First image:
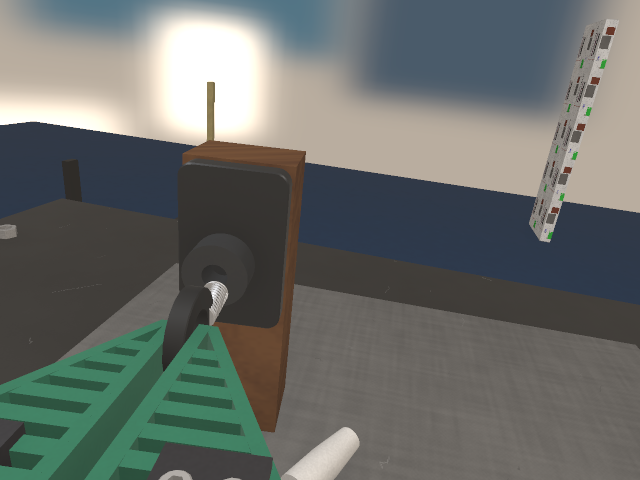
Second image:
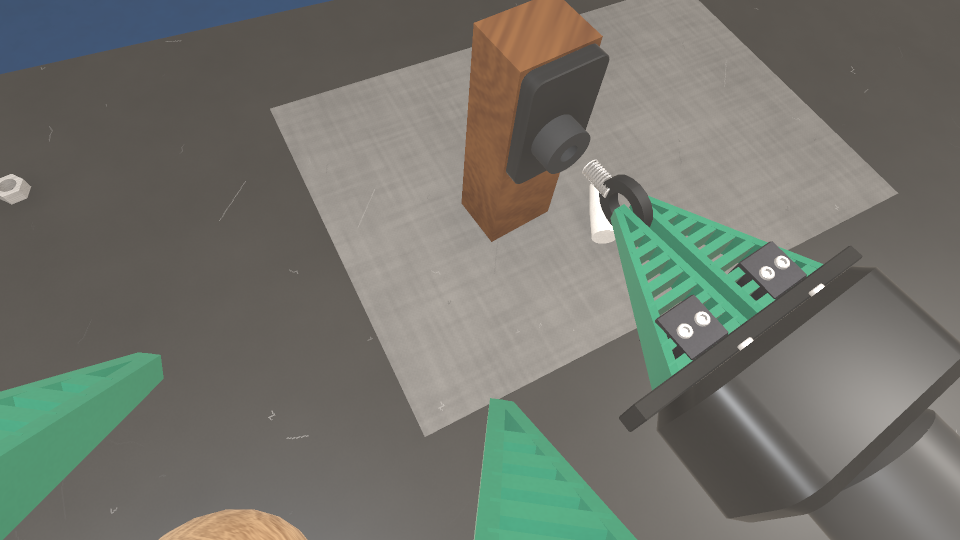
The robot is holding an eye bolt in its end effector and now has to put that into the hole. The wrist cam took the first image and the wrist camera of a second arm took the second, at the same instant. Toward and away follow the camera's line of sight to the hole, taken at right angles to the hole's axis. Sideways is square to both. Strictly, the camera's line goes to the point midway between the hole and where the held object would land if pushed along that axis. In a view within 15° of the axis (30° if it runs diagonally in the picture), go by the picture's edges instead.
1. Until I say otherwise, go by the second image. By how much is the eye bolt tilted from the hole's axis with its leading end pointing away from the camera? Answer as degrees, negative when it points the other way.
-0.6

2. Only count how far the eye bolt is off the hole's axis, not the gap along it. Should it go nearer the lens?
Yes

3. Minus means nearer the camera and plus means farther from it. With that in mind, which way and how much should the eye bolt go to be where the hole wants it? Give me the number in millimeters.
-2 mm
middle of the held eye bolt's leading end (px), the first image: (215, 292)
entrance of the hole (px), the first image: (214, 276)
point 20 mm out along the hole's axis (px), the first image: (193, 308)
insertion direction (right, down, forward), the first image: [0.08, -0.36, 0.93]
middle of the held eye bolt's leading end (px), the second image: (589, 166)
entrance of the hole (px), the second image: (568, 153)
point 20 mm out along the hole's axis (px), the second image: (600, 188)
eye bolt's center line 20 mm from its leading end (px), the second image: (621, 201)
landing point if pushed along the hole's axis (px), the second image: (575, 150)
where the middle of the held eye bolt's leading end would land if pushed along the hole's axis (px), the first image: (224, 278)
